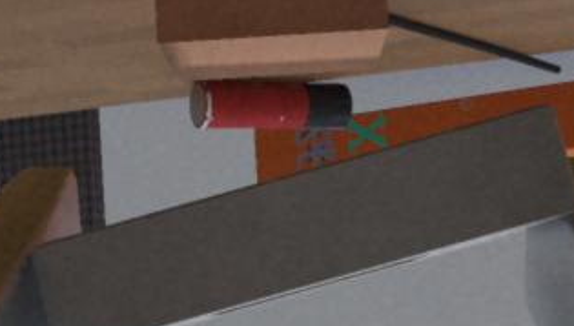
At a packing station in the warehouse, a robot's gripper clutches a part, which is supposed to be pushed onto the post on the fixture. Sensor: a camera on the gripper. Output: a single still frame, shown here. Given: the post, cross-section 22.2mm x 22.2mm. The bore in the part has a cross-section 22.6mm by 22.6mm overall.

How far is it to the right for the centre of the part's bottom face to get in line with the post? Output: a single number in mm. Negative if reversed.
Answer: -0.9

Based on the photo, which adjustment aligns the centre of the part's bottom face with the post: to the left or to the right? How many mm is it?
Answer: Left, 0.9 mm

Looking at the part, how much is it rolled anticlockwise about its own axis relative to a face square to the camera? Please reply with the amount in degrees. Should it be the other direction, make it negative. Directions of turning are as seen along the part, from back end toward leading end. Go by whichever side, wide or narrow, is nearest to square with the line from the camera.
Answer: -1

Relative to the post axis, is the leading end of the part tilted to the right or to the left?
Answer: Left

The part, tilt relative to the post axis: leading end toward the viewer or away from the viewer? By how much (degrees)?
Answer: Away, 1 degree

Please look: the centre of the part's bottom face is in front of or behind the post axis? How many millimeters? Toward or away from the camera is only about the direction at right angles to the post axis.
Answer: Behind, 0.7 mm
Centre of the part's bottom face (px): [292, 197]
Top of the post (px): [275, 57]
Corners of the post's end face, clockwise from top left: [157, 43], [388, 28], [375, 68], [178, 81]
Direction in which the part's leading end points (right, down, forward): [-0.27, -0.96, 0.06]
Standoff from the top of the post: 14.6 mm
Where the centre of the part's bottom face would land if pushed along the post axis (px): [283, 58]
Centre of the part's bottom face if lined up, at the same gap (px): [284, 197]
